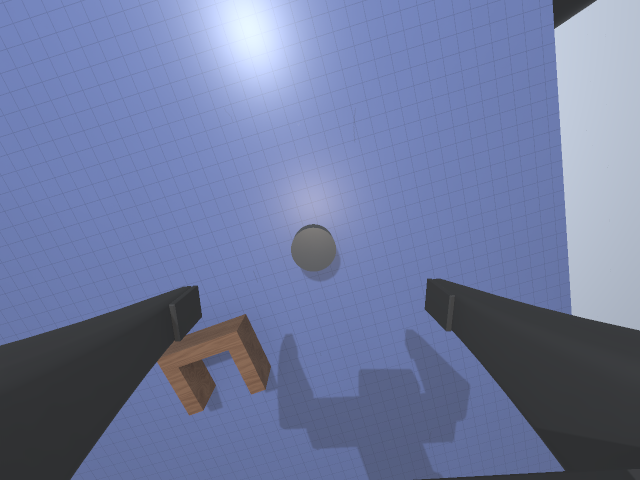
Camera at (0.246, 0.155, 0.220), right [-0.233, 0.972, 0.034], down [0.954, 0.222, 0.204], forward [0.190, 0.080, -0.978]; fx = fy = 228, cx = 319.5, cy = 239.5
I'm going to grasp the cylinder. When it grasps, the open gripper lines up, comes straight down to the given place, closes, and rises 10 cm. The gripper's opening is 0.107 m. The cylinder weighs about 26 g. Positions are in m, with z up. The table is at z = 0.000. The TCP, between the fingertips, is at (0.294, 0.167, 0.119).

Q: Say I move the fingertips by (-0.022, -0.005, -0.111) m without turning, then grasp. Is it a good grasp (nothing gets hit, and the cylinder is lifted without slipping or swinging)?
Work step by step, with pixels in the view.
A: Open fingertips: (255, 223) and (369, 220)
Their height above the table: 0.008 m
Way in: clear.
The fingers overlap it by 0.015 m from their tips.
They only catch its edge, so the first finger pushes it aside.
Answer: No.

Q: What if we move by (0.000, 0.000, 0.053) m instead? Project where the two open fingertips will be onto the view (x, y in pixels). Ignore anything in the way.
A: (94, 404) and (527, 385)

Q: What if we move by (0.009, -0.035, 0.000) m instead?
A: (122, 303) and (351, 296)

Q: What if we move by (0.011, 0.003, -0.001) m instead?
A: (204, 322) and (422, 314)

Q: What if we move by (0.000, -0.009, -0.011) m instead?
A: (193, 287) and (399, 281)

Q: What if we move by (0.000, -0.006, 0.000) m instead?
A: (187, 298) and (413, 291)

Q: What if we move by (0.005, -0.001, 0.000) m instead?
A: (196, 309) and (419, 302)

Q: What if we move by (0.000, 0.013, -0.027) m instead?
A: (244, 284) and (423, 278)

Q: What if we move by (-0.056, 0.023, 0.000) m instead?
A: (271, 193) and (513, 189)
